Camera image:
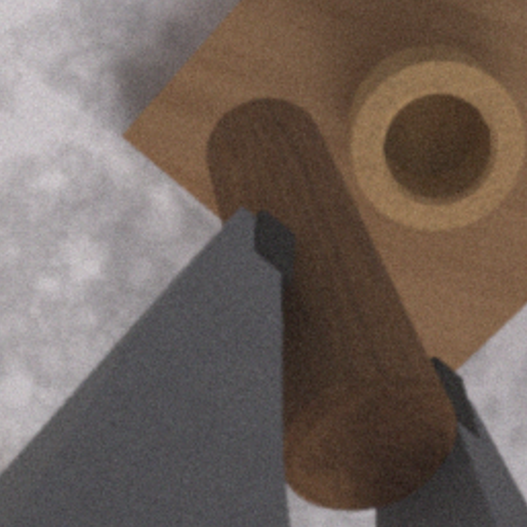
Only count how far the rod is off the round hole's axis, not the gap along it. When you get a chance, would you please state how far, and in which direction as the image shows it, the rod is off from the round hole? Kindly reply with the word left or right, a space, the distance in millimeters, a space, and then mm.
left 36.7 mm
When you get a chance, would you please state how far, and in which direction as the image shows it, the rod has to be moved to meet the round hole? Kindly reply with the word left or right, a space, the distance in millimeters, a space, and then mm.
right 36.7 mm
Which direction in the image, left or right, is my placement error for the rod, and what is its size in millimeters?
Left, 36.7 mm
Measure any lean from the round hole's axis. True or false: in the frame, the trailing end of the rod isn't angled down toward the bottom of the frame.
False
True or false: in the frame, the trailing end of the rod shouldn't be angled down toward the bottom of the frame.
True
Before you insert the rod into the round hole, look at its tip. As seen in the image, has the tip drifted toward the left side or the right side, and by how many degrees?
The left side, 12 degrees
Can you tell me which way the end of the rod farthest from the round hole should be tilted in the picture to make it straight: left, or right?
Left
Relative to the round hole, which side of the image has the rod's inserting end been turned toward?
Left
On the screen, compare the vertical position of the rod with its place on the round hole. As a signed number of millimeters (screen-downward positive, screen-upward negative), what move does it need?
+5.0 mm
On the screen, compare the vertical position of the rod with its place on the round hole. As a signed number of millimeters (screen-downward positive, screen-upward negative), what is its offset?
-5.0 mm
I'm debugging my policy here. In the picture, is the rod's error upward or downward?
Upward
